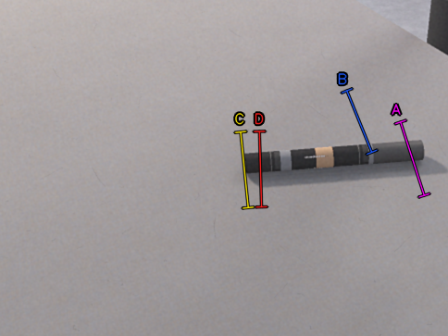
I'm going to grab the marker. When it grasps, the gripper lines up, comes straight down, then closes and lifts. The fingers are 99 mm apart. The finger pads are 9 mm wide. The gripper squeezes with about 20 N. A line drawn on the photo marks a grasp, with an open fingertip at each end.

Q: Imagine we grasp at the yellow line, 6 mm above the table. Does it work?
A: Yes.
